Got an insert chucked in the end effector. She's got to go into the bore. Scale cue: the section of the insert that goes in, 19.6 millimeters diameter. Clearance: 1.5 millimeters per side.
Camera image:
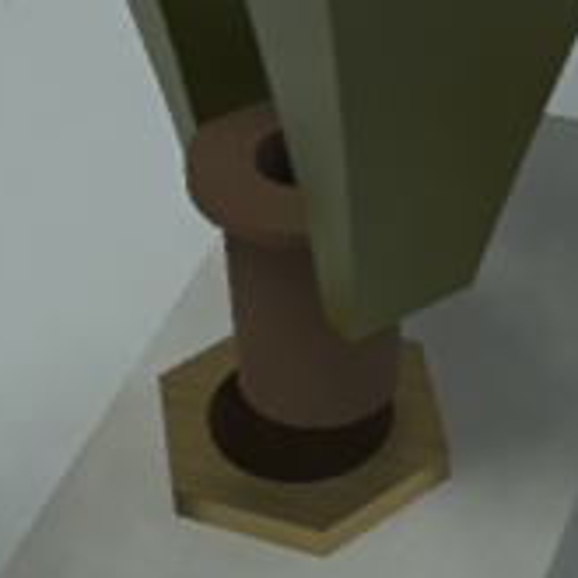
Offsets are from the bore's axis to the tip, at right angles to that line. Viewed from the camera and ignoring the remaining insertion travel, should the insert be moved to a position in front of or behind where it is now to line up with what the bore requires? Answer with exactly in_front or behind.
in_front

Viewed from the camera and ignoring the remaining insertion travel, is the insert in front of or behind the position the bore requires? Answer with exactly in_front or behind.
behind

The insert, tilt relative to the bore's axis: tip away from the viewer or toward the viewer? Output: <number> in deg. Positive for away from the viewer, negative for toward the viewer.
-2

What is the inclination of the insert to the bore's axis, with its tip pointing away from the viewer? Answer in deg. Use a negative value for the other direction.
-2

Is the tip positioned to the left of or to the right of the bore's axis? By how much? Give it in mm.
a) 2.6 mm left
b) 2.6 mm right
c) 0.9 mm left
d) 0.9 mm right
b

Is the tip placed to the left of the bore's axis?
no

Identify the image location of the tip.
[319, 370]

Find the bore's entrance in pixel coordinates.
[300, 413]

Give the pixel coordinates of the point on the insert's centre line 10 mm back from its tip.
[315, 306]

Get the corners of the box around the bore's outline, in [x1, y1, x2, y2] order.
[206, 347, 394, 483]

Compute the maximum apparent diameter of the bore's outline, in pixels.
188 px

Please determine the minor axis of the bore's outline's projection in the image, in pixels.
135 px

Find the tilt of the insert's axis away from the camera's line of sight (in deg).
47°

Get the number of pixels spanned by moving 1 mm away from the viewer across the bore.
6.0

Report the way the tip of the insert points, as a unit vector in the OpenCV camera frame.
[0.07, 0.69, 0.72]

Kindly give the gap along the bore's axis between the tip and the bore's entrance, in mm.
4.4 mm
